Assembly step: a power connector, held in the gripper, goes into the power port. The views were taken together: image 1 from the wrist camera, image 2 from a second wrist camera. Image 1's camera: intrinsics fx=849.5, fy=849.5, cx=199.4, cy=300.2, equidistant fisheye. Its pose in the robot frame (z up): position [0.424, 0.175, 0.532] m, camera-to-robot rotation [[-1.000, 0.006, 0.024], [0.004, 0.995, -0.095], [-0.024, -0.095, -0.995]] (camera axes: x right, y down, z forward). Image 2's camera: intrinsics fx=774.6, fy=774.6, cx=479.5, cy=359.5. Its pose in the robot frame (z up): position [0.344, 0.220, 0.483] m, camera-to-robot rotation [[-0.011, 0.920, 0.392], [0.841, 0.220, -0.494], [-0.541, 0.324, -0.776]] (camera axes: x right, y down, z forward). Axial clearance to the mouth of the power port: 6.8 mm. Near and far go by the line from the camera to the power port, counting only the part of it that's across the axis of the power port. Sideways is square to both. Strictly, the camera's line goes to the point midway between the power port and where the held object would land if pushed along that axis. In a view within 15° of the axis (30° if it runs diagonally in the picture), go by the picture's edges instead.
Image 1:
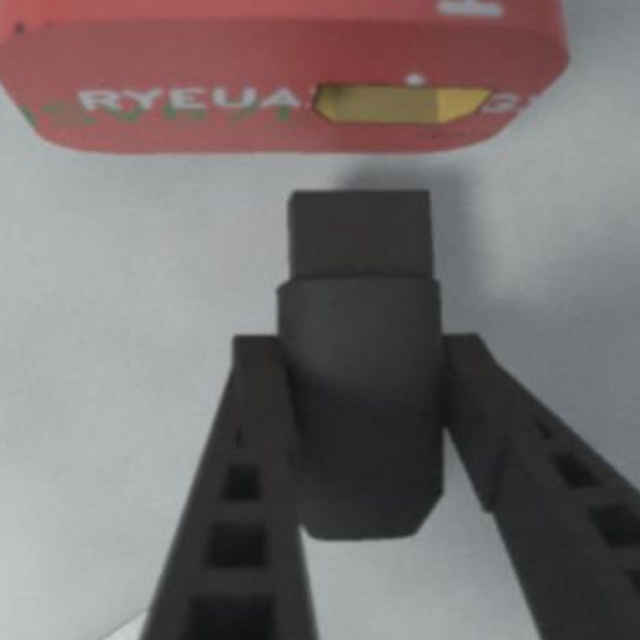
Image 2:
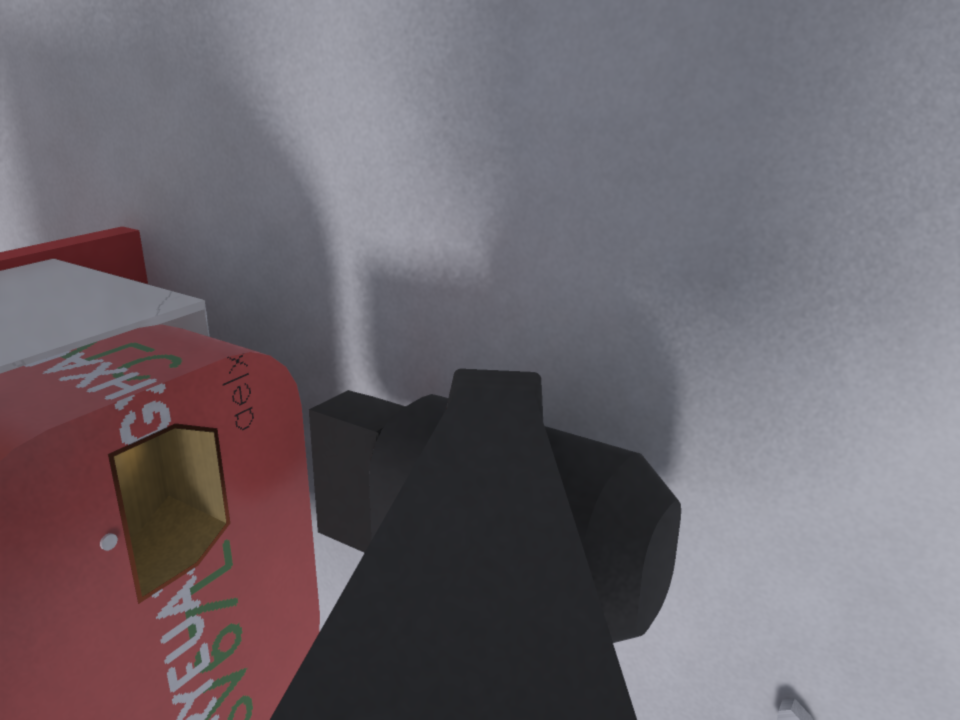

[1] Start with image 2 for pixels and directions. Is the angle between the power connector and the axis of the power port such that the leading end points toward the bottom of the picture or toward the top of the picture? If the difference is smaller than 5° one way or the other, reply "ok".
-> ok
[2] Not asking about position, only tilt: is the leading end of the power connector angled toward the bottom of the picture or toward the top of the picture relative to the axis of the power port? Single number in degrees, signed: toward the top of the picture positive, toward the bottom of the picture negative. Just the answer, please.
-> 0
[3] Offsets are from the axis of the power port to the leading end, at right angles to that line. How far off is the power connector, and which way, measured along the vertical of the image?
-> 15.0 mm toward the top
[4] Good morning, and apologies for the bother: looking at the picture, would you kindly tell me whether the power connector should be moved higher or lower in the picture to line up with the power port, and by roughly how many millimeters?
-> Lower, by 15.0 mm
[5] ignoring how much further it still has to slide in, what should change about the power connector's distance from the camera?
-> make it closer
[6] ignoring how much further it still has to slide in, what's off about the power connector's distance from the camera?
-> it's too far
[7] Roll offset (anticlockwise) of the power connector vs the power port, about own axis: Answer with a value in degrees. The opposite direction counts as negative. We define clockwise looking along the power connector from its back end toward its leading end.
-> -1
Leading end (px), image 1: (353, 199)
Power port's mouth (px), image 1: (398, 105)
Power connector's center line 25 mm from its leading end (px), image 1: (359, 365)
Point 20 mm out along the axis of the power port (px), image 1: (405, 263)
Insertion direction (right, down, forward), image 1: [0.00, -1.00, 0.10]
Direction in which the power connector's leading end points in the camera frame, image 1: [-0.01, -1.00, 0.10]
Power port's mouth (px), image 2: (176, 503)
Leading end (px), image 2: (344, 453)
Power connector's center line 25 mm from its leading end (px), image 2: (483, 503)
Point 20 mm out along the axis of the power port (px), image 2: (286, 556)
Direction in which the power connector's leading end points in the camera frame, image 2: [-0.84, -0.21, 0.50]
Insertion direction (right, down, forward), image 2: [-0.84, -0.22, 0.49]
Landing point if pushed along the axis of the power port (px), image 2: (311, 441)
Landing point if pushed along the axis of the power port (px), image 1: (352, 156)
